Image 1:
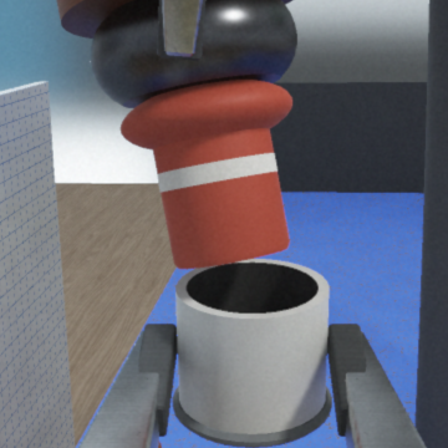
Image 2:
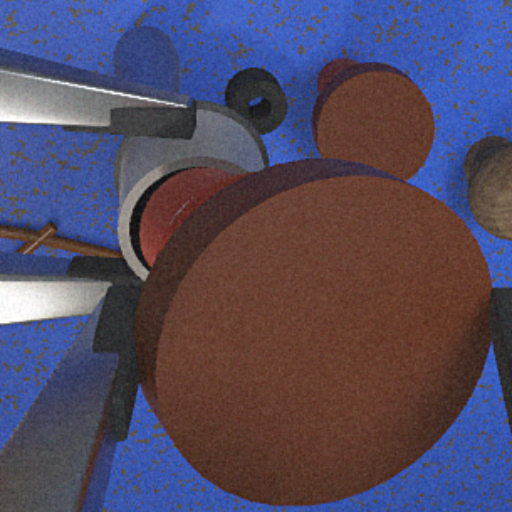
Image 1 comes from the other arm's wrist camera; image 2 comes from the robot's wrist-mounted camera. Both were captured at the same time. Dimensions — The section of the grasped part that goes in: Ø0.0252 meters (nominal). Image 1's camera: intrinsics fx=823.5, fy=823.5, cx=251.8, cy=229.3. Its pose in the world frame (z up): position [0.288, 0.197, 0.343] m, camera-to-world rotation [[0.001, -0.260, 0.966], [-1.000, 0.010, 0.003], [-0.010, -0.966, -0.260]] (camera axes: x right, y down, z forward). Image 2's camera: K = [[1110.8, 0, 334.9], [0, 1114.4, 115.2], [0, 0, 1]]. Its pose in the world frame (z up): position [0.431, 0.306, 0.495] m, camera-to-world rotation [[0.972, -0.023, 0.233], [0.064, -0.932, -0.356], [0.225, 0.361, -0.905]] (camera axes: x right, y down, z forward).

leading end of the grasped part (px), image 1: [233, 257]
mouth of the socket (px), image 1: [252, 286]
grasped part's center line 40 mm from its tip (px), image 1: [198, 72]
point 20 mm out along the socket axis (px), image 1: [252, 197]
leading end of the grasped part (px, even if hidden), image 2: [198, 226]
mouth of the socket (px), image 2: [198, 228]
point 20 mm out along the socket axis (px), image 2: [202, 276]
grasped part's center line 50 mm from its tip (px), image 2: [295, 308]
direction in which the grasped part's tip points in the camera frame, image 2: [-0.43, -0.18, 0.88]
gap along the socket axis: 6.7 mm
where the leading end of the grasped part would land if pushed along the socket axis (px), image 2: [196, 211]
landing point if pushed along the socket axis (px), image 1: [233, 286]

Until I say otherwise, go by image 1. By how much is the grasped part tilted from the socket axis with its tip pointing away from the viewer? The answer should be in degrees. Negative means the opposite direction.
-16.1

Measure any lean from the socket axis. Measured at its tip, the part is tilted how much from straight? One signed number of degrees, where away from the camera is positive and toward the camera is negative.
-16.1°
